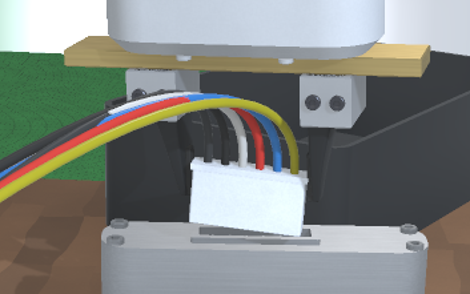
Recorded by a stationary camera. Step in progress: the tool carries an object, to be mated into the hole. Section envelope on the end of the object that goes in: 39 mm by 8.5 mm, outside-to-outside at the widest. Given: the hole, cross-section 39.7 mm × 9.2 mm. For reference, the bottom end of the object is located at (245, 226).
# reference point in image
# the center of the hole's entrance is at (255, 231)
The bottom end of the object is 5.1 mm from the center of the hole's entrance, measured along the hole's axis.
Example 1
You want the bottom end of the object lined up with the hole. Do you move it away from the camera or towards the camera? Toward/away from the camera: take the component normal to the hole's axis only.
Away
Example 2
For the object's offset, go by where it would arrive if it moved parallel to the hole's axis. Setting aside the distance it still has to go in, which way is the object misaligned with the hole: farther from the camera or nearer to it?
Nearer
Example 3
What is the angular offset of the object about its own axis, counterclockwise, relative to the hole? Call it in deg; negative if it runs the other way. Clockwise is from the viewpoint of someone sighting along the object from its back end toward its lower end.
-9
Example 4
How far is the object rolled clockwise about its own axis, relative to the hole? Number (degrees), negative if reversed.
+9
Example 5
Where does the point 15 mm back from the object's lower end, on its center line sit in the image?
(249, 185)
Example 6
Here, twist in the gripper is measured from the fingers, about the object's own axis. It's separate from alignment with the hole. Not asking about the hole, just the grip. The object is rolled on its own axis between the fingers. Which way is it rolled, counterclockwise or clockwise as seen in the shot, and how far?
Counterclockwise, 6°
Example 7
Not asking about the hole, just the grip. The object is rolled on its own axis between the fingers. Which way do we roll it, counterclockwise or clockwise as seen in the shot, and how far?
Clockwise, 6°
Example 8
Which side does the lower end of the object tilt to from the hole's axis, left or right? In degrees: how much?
4° left
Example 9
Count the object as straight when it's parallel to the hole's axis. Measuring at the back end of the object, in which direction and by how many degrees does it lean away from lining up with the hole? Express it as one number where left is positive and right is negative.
-4°
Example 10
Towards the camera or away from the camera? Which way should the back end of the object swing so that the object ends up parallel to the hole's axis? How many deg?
0°
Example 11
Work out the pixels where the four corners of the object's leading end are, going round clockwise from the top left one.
(192, 215), (302, 229), (299, 237), (188, 222)
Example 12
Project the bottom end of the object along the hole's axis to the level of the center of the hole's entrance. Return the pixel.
(245, 239)
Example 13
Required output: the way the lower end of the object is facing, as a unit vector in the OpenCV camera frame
[-0.10, 0.94, 0.33]
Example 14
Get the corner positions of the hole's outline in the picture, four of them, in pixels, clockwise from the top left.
(199, 226), (310, 228), (311, 237), (198, 234)
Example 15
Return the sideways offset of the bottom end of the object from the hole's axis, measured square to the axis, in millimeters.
9.8
